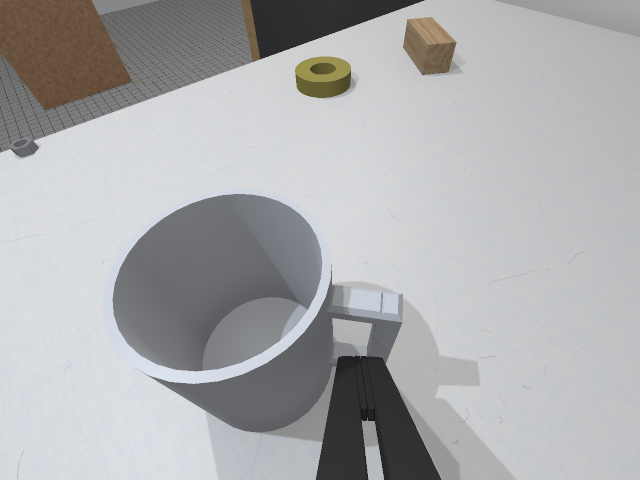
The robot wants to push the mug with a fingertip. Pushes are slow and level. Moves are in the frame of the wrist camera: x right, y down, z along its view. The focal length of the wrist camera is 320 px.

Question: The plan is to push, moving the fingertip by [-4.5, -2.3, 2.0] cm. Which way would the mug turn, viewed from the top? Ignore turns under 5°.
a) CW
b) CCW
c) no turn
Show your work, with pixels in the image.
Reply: The push goes from [360, 361] to [259, 295].
In the image, it goes mostly left.
The center of mass is at [263, 328]. Projected to the push's height, it's at [255, 310].
The push's line passes above the center of mass.
Pushing left, above the center of mass, turns it counterclockwise.
Answer: b

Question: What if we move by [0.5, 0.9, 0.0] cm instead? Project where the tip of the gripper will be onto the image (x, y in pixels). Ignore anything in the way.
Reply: [371, 383]

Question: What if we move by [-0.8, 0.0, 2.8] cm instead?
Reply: [337, 339]

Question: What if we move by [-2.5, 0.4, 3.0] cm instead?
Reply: [303, 346]

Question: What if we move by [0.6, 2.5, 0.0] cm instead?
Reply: [374, 421]
